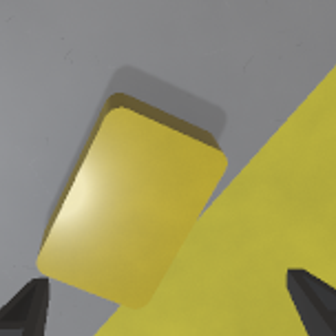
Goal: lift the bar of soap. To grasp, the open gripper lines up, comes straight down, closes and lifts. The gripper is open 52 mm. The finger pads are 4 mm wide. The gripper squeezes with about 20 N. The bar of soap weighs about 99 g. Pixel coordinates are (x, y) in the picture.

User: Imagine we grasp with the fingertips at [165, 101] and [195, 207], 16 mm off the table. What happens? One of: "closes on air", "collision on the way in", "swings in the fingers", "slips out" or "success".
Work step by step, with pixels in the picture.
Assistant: Way in: a finger hits the bar of soap at [194, 217].
Answer: collision on the way in
